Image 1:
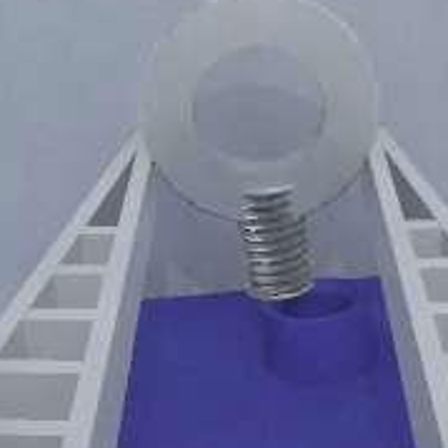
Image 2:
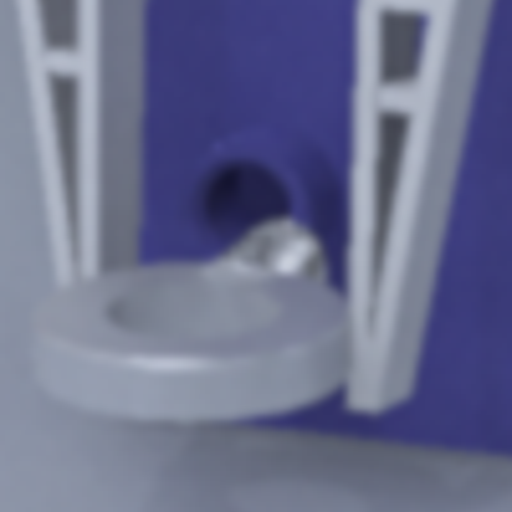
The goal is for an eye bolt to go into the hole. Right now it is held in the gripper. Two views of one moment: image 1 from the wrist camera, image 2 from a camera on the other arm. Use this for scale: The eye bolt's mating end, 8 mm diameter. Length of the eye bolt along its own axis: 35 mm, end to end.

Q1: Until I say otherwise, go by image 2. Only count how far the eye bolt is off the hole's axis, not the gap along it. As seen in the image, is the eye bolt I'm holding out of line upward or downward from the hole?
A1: downward
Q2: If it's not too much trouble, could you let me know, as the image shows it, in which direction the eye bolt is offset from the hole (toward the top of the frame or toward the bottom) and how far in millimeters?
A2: Toward the bottom of the frame, 4.1 mm
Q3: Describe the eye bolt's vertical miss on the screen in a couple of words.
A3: Too far down
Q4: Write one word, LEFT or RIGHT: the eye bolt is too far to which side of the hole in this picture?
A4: RIGHT
